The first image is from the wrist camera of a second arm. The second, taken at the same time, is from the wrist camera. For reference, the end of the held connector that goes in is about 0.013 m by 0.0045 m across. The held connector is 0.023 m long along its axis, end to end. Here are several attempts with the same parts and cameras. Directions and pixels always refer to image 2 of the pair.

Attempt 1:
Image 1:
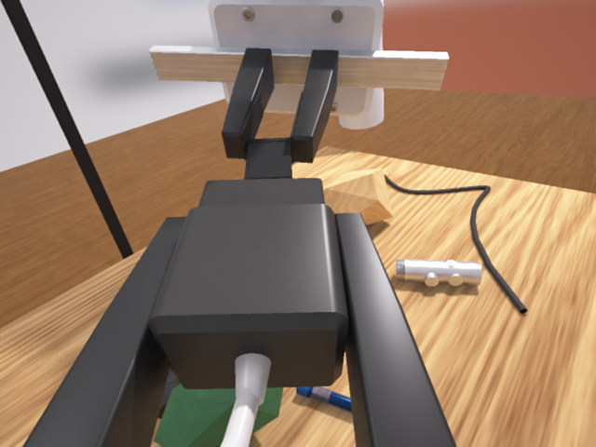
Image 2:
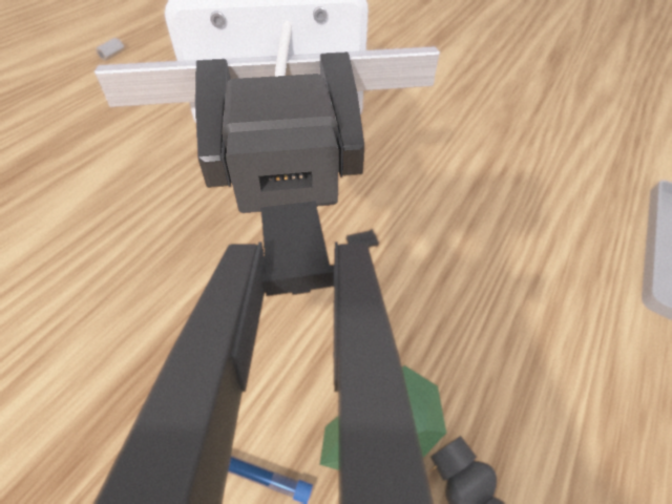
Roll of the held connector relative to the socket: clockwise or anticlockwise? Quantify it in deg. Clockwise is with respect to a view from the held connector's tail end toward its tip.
Anticlockwise, 0.1°
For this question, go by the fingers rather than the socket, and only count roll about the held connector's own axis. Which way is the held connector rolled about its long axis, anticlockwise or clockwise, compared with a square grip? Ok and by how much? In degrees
Clockwise, 0.5°
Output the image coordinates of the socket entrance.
(286, 181)

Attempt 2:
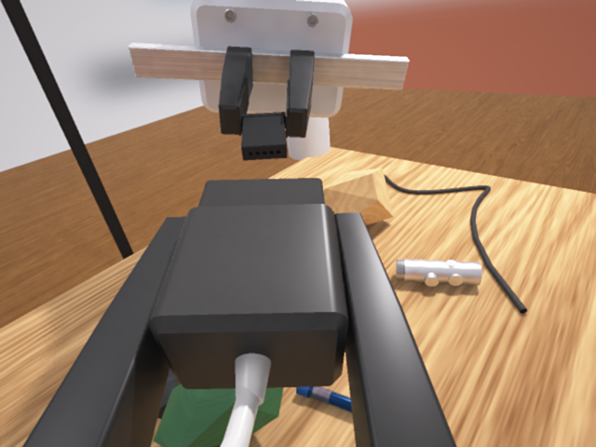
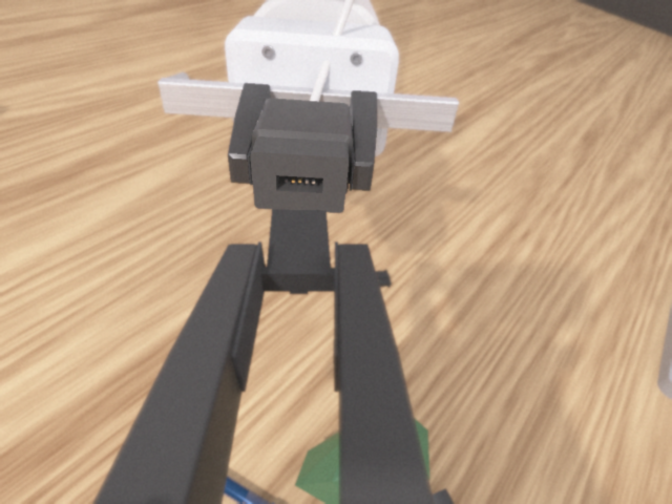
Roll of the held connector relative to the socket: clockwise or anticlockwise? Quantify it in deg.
Clockwise, 0.1°
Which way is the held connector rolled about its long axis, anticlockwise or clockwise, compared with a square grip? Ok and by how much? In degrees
Clockwise, 4.3°
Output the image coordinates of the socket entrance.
(299, 184)

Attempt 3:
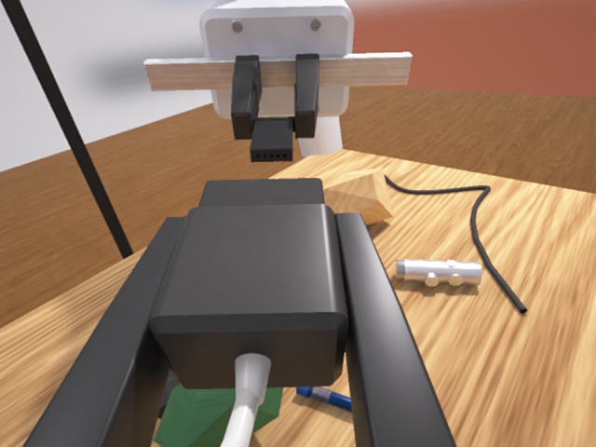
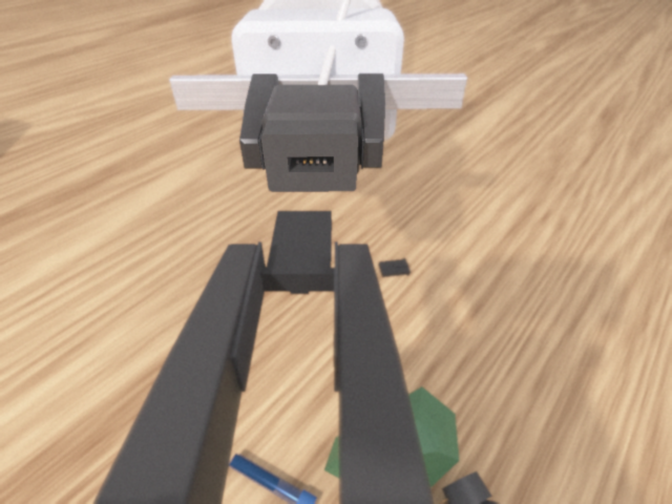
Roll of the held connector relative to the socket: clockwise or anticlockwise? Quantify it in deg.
0.0°
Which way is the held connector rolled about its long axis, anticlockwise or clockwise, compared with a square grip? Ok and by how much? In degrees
0.0°
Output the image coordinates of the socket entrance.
(310, 164)

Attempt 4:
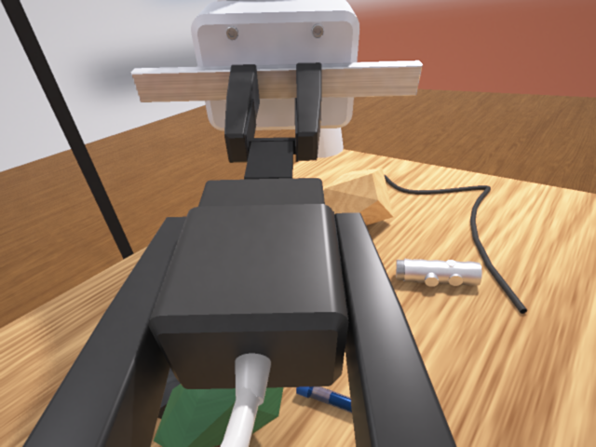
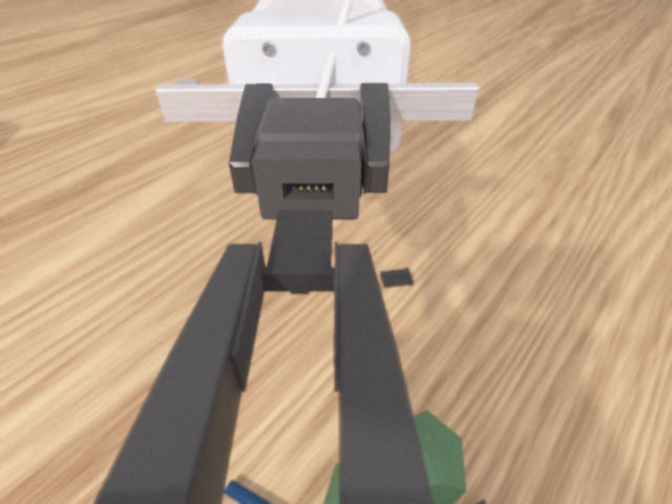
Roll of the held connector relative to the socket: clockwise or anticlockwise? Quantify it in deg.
0.0°
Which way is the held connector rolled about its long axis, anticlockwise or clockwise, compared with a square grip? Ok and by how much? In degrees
0.0°
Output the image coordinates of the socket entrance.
(308, 191)

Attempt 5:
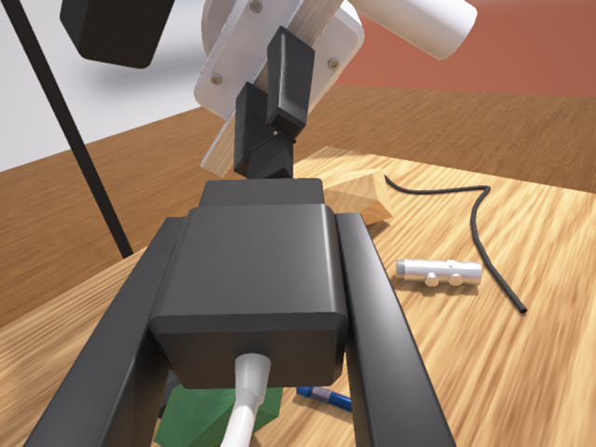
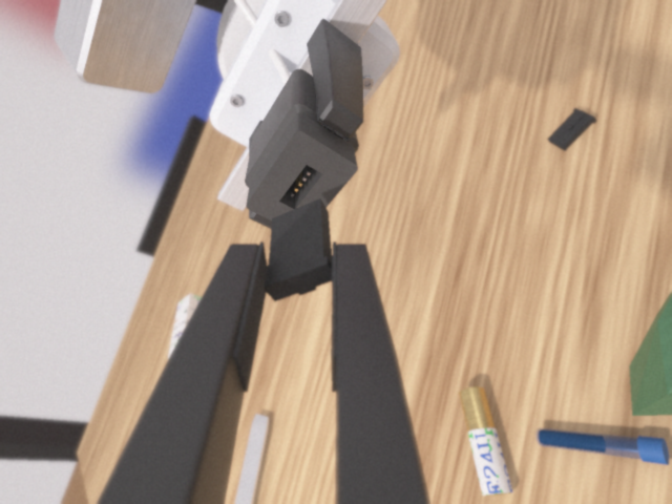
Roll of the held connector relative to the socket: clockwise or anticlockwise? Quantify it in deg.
Clockwise, 29.6°
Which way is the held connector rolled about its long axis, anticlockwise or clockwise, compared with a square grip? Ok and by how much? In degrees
Anticlockwise, 24.3°
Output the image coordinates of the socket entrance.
(300, 188)

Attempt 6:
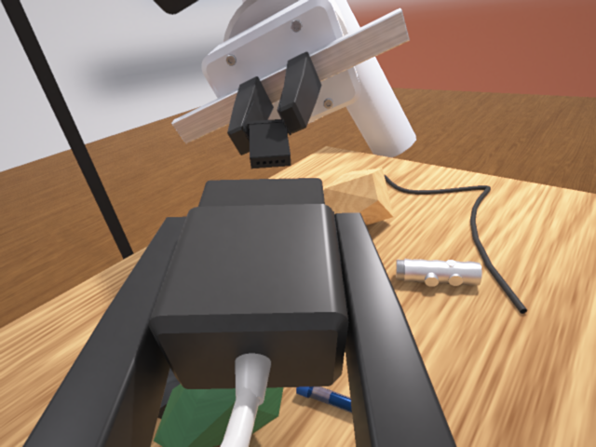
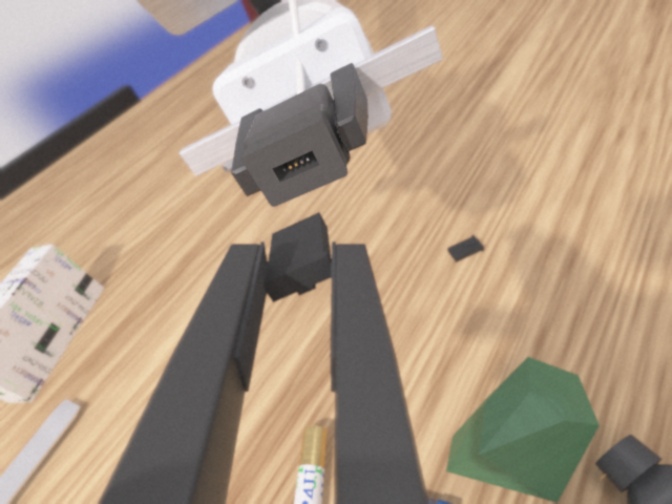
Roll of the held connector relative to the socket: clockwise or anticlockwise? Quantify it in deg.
0.0°
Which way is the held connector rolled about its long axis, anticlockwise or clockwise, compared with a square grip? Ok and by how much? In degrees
Anticlockwise, 24.4°
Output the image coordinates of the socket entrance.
(295, 166)
